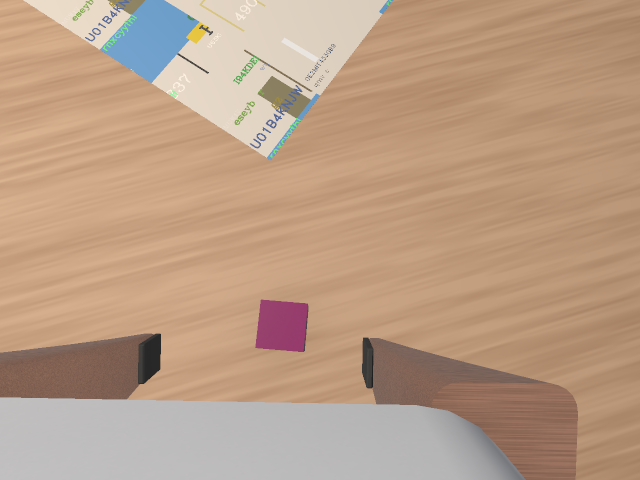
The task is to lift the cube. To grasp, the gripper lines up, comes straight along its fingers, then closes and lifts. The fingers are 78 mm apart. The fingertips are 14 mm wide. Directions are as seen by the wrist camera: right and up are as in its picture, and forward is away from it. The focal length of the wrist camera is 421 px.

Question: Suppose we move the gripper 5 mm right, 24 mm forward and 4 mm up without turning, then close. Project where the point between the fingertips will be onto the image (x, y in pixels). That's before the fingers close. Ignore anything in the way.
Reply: (281, 329)

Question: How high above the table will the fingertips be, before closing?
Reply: 31 mm

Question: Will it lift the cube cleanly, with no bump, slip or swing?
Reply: No.
